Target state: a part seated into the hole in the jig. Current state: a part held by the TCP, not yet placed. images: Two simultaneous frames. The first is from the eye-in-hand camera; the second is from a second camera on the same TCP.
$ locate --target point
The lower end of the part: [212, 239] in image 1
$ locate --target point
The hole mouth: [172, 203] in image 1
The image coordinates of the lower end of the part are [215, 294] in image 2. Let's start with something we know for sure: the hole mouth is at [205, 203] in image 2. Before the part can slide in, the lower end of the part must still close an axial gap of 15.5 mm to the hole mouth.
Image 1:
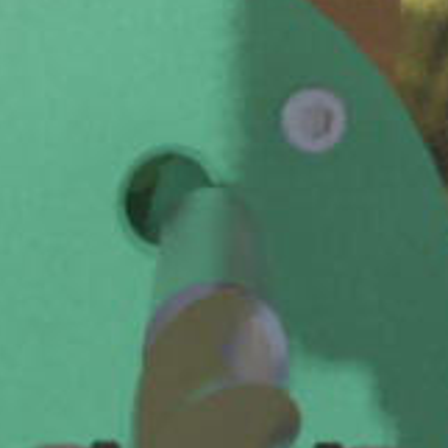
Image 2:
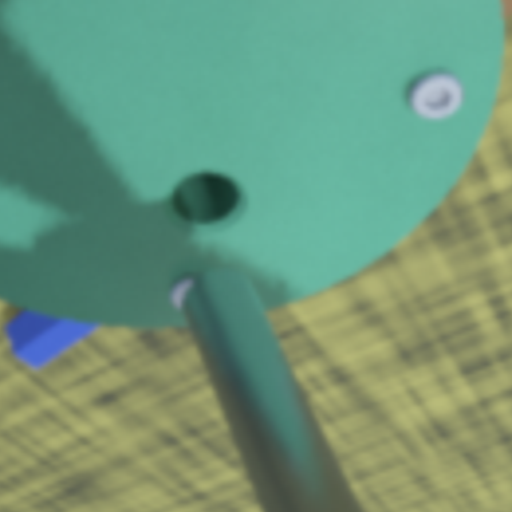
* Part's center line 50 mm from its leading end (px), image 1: [215, 406]
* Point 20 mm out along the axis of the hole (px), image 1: [225, 263]
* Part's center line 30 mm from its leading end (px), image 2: [302, 490]
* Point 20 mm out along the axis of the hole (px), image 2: [212, 322]
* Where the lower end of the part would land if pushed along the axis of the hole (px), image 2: [210, 205]
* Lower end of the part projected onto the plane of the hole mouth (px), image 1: [172, 195]
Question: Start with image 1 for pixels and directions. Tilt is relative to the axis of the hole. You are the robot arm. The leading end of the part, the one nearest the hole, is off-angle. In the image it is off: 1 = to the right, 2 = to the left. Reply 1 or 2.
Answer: 1
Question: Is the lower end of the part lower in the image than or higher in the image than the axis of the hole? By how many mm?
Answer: Higher, 0.7 mm
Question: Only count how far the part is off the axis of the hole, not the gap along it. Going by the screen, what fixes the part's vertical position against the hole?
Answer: Bring it lower
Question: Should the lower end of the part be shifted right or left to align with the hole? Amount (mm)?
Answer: 0.0 mm
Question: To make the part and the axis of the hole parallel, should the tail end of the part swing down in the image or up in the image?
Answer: Down
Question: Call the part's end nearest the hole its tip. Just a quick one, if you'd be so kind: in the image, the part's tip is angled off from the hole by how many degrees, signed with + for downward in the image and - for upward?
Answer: +5°
